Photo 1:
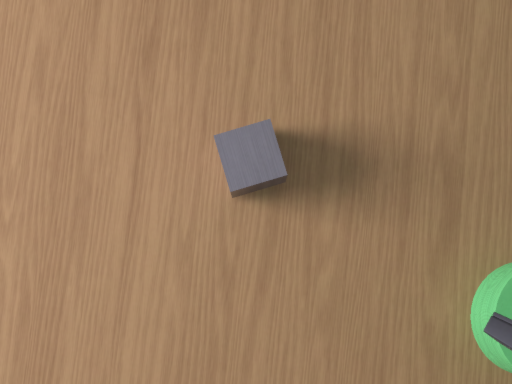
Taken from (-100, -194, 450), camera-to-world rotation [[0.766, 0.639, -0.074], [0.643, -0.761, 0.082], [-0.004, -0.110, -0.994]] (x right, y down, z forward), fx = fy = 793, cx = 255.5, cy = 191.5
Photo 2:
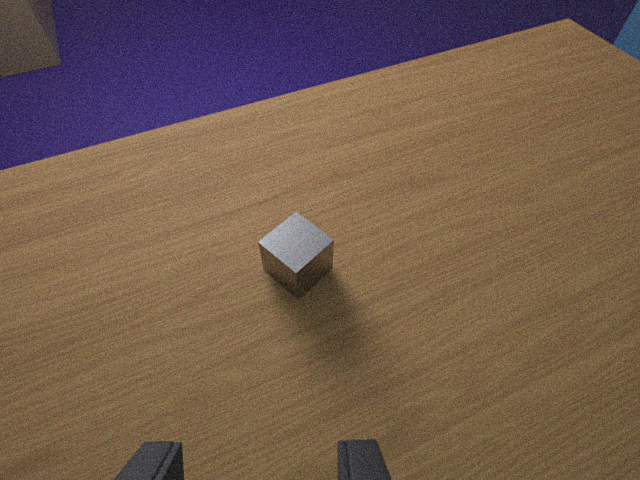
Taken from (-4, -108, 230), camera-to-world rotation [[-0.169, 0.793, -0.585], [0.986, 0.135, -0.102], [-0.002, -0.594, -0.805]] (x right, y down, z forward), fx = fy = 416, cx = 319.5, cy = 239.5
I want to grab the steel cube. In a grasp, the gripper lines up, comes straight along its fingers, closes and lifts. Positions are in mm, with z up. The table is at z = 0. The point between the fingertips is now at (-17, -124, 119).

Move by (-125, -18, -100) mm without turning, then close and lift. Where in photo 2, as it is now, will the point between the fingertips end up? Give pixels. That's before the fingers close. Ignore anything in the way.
(302, 258)

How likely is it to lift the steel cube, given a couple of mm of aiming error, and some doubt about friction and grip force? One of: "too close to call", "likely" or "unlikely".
unlikely
